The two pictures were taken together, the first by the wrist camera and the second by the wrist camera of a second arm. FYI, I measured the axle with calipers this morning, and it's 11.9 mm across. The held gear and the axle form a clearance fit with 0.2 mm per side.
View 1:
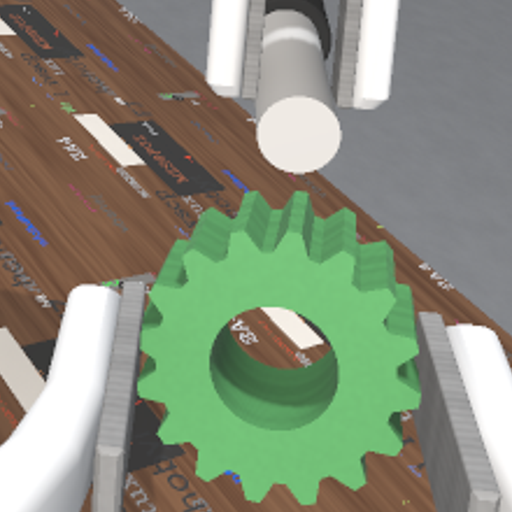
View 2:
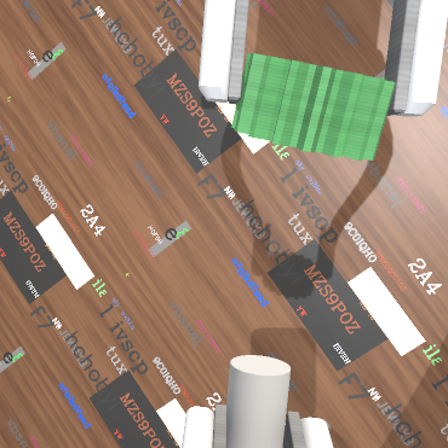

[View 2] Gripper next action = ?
Swing the held gear's back end 8 degrees left and 8 degrees away from the camera, pivoting on its leading end. Move the held gear 4 mm left and 3 mm toward the camera. Then push it straight on.
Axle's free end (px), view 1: (298, 135)
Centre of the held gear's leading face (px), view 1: (283, 313)
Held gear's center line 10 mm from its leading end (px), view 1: (276, 351)
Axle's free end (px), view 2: (260, 364)
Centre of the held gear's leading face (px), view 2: (302, 142)
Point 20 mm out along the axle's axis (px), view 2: (270, 265)
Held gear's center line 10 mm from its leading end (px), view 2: (315, 89)
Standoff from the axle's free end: 44 mm
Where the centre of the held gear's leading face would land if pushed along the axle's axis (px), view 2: (279, 362)
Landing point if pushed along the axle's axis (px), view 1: (269, 148)
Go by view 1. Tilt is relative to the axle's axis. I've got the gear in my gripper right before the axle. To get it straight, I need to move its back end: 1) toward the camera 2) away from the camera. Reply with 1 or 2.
2
